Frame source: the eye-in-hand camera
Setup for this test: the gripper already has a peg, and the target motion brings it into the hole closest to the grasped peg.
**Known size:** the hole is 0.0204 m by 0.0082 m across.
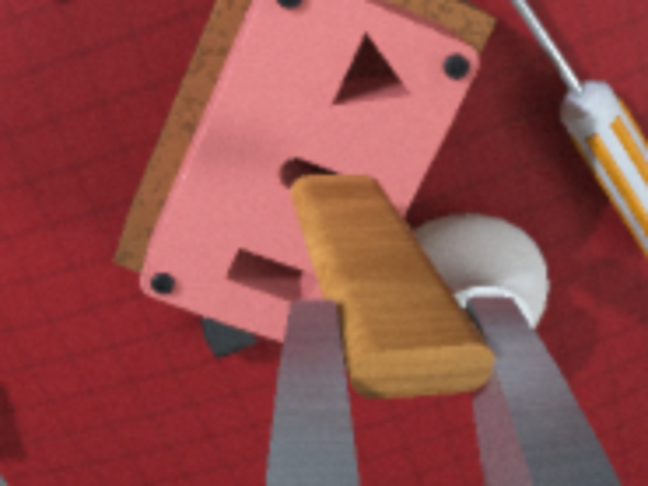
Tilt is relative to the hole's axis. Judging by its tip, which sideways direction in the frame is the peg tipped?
Left

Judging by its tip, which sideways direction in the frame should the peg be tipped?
Right

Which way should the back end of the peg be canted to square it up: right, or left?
It should be canted left.

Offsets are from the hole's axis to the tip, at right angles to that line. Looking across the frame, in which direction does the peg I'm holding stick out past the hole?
To the right.

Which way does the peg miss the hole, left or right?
right

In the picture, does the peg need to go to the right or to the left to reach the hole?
It needs to go to the left.

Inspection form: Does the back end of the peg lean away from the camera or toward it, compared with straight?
The back end leans 3° toward the camera.

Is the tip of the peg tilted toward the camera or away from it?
away

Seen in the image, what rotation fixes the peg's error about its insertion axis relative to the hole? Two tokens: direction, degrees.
clockwise 21

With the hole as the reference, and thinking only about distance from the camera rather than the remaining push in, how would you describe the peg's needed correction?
Further from the camera

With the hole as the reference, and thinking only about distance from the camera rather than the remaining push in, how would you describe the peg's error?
Closer to the camera than the target

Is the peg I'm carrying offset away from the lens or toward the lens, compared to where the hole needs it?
It's offset toward the lens.
